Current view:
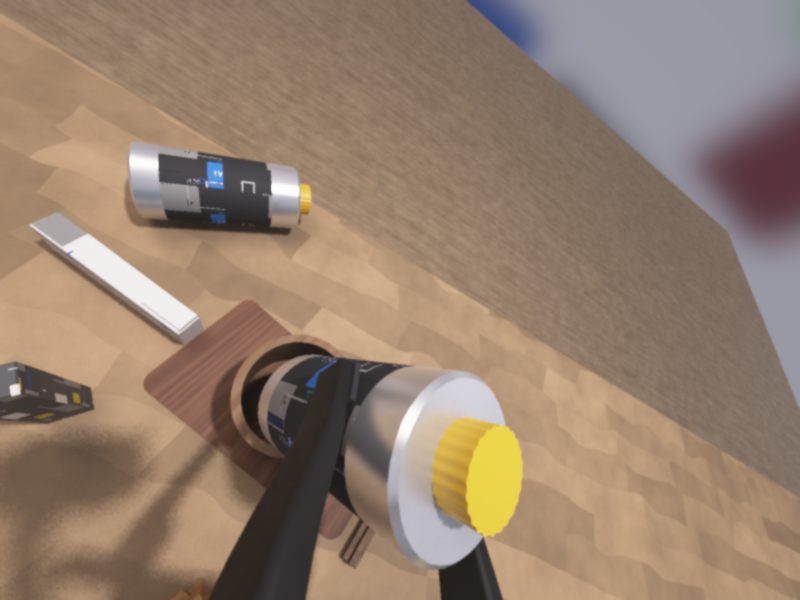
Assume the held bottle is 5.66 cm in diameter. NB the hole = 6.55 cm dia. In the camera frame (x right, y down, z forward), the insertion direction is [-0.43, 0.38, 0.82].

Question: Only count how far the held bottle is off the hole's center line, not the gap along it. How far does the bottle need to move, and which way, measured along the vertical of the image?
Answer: 6.9 mm toward the top
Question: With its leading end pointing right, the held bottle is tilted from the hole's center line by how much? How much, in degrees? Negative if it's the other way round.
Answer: -16
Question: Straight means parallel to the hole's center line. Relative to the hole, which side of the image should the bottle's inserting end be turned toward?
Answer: Right
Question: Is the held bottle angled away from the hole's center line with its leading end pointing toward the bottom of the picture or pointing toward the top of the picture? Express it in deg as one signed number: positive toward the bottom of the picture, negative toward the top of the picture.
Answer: -14
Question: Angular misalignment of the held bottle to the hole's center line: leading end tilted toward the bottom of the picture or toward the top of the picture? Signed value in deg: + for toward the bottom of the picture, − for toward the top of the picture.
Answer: -14
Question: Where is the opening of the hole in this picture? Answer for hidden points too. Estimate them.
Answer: (298, 391)
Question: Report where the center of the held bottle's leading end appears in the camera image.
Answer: (306, 401)
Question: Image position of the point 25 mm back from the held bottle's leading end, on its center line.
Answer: (325, 409)
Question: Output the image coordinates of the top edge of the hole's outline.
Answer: (305, 342)
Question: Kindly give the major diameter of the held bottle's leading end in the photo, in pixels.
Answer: 95
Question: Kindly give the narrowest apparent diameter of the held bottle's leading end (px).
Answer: 78
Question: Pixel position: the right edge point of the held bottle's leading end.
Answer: (344, 401)
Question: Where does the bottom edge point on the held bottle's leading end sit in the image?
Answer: (296, 447)
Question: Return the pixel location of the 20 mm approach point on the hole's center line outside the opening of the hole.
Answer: (303, 387)
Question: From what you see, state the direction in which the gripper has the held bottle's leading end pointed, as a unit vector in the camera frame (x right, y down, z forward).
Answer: [-0.65, 0.09, 0.76]
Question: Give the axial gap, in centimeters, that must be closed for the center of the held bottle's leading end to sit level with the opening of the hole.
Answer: Hard to tell from nearly end-on: roughly 0.30 to 2.50 cm. A side view would help.
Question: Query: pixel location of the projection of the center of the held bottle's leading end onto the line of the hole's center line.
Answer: (301, 389)
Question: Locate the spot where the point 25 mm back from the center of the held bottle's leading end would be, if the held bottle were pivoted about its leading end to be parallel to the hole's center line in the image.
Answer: (314, 396)
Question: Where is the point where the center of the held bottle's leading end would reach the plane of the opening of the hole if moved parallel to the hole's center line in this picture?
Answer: (303, 403)
